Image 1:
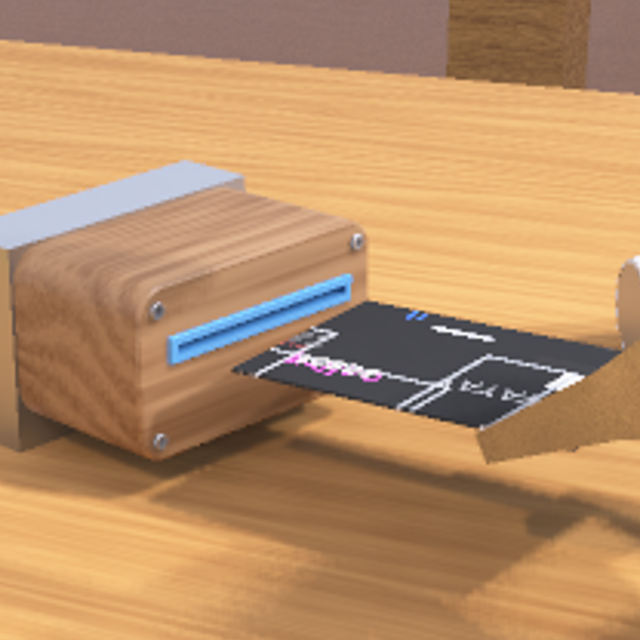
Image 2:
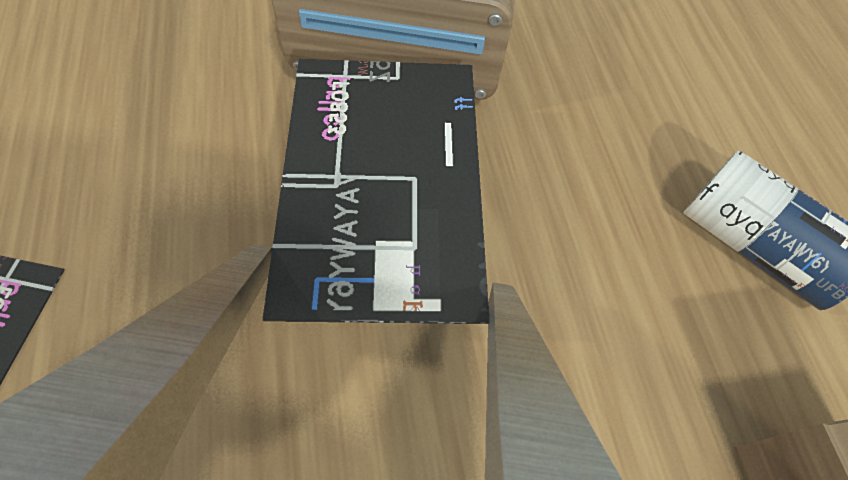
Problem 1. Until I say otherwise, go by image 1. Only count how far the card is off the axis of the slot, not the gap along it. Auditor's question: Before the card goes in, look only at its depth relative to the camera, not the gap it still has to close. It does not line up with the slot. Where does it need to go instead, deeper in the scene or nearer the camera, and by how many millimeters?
Nearer the camera, 1.0 mm
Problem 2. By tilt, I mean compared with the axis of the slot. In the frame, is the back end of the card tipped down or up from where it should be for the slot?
up
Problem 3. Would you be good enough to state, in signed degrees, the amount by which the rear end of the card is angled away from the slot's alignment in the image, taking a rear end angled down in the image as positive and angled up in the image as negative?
-5°
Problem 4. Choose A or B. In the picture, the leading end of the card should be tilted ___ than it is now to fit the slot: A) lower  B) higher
B
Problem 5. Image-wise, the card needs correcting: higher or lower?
Higher
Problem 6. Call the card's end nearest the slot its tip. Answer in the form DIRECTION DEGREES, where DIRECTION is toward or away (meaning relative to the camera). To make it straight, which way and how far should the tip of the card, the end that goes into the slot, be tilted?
away 8
